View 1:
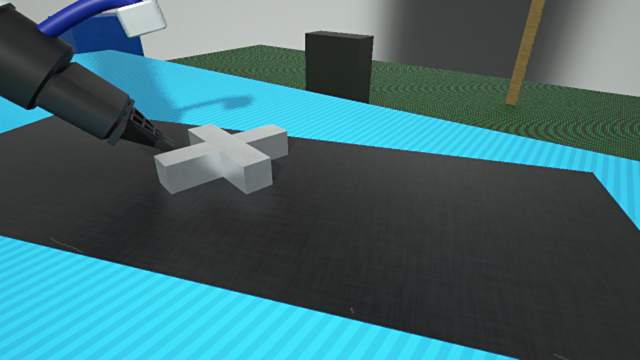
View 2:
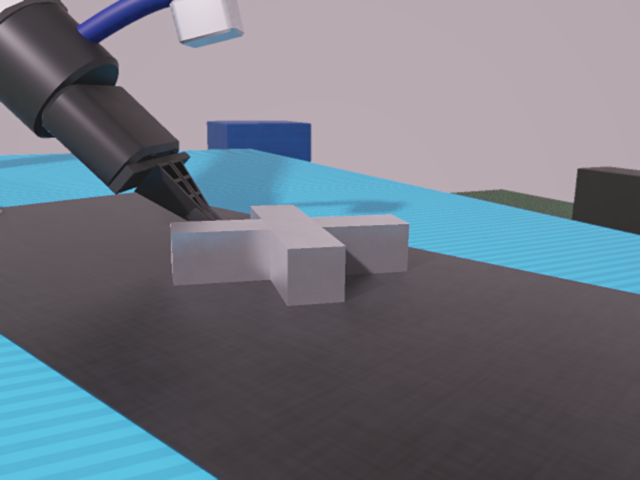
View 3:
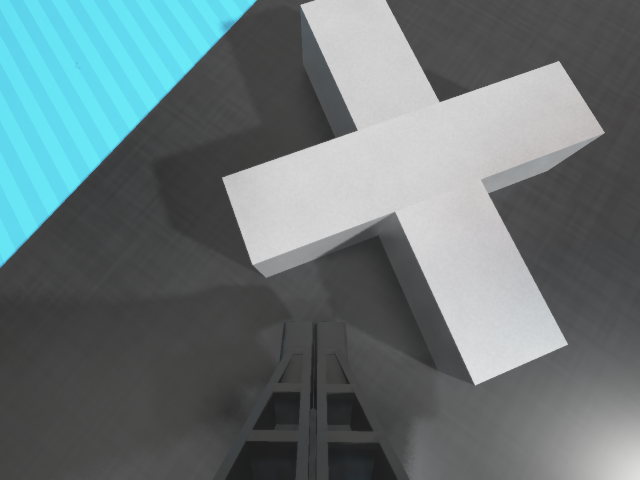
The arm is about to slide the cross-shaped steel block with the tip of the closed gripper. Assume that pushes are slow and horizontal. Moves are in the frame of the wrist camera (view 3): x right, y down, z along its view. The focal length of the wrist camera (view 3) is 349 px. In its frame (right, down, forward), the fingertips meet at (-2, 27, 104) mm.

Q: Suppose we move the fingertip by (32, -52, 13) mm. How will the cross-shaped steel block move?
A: It slides along with almost no turn.

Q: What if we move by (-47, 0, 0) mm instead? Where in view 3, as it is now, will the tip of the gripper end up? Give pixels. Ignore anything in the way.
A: (155, 332)

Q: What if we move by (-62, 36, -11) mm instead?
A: (81, 479)
